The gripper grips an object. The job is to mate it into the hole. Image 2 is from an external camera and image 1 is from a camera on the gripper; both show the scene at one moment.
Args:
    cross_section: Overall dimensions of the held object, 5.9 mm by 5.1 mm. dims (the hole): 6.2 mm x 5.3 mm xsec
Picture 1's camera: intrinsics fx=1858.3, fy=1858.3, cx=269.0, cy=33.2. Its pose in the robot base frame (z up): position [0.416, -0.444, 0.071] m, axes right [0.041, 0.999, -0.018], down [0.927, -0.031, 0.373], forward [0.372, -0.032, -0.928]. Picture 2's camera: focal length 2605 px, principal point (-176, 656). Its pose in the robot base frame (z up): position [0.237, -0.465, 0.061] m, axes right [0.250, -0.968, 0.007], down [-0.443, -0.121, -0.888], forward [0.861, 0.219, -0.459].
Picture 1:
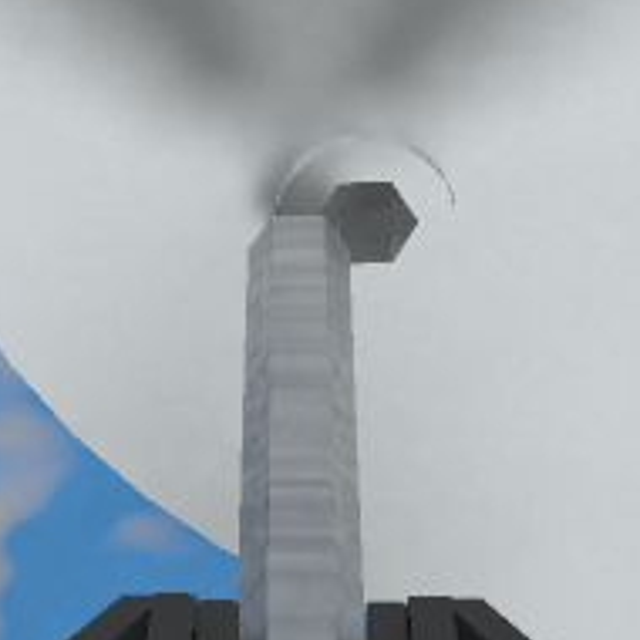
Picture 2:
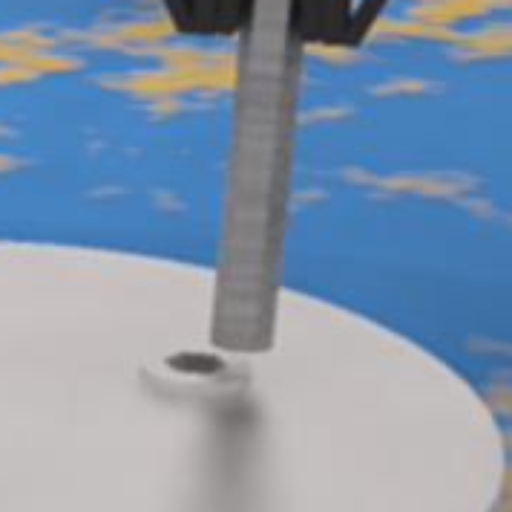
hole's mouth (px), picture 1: (366, 223)
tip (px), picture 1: (298, 245)
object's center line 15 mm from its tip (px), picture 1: (299, 433)
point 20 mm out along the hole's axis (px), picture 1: (378, 415)
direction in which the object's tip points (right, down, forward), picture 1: [0.01, -0.55, 0.84]
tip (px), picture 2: (240, 347)
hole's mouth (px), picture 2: (195, 363)
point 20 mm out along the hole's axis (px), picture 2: (212, 152)
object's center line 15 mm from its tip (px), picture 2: (257, 183)
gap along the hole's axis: 2 mm
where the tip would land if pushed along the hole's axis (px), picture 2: (239, 365)
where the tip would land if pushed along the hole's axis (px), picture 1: (298, 231)
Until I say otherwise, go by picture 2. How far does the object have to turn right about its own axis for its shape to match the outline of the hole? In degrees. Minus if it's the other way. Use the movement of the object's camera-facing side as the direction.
2
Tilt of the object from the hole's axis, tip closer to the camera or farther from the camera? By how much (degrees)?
11° closer
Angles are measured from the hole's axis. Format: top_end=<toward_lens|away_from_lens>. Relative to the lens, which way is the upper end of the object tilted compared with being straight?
top_end=away_from_lens
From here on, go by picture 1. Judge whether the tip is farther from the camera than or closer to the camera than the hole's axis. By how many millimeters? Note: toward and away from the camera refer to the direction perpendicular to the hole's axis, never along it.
0 mm
